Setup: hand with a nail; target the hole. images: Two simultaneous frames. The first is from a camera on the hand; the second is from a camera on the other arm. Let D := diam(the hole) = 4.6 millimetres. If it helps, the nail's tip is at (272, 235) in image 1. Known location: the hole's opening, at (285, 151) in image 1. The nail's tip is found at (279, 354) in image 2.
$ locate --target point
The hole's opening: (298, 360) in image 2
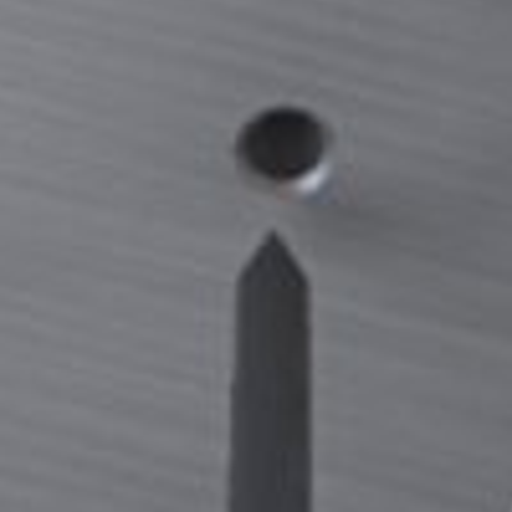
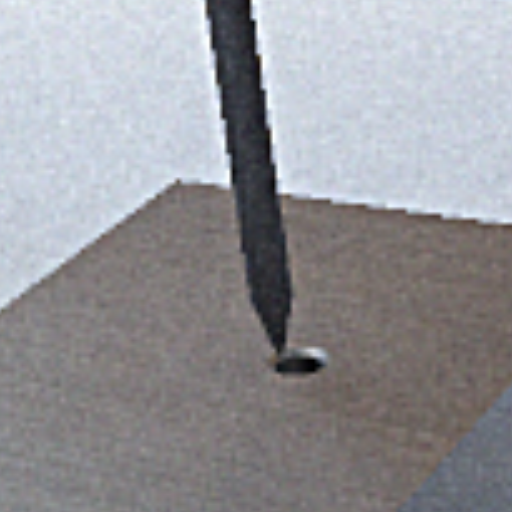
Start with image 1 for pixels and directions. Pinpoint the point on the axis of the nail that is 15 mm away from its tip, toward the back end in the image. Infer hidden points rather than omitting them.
(271, 372)
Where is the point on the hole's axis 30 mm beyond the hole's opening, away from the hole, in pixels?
(309, 443)
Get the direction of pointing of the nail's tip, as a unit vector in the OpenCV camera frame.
[0.06, -0.35, 0.94]
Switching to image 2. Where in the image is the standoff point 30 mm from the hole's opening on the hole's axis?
(268, 69)
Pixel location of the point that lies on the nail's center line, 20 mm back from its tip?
(251, 158)
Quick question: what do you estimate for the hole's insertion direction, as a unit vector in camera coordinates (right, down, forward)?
[0.14, 0.93, 0.33]
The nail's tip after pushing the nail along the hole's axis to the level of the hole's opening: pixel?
(282, 380)
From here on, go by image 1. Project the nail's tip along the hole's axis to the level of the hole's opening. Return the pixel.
(271, 212)
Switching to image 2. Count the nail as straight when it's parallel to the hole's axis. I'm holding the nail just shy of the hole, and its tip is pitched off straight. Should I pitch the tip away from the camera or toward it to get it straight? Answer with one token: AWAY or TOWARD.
AWAY
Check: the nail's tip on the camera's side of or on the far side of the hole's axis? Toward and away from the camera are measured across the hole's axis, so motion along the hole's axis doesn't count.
camera's side
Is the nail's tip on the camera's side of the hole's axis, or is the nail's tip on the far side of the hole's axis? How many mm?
3.6 mm to the camera's side
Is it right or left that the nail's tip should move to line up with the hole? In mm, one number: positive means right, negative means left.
+1.7
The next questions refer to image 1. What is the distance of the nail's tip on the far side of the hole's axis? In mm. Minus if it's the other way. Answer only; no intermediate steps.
+3.9
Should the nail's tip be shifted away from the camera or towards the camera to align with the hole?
towards
